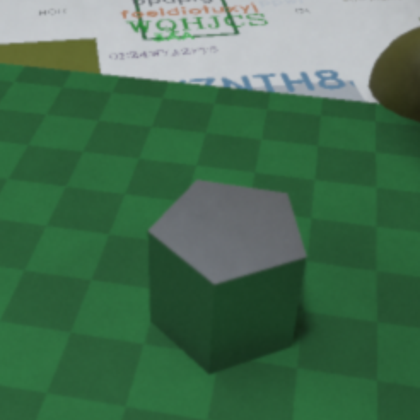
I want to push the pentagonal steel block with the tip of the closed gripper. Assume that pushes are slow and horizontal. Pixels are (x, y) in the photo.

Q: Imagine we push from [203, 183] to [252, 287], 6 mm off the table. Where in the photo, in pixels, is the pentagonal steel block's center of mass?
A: [227, 274]

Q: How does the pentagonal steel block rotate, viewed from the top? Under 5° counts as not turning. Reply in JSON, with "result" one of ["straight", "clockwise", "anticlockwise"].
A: {"result": "clockwise"}
